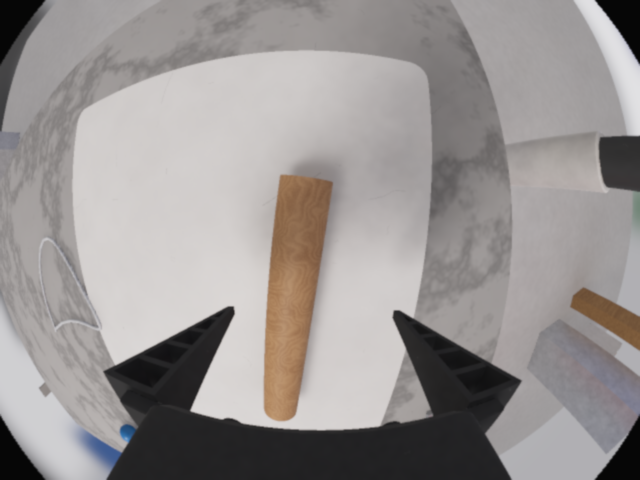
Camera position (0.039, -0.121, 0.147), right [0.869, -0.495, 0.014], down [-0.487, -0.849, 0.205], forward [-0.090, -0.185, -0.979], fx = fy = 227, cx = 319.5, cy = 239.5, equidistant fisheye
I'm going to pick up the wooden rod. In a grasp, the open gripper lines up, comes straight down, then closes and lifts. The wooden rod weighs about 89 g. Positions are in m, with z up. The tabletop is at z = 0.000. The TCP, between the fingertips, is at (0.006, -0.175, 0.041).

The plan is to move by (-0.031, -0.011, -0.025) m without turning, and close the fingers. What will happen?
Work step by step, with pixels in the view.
Open fingertips: (223, 321) and (347, 328)
Their height above the table: 0.017 m
Way in: clear.
The fingers overlap it by 0.014 m from their tips.
Width at the pads: 0.030 m
Once gripped, the pads press on it about 10° from head-on.
Weight: about 89 g
Center of mass: (287, 327), 0.002 m horizontally from the middle of where it's gripped
The pads can hold that.
Answer: It's held firmly, and lifts cleanly.
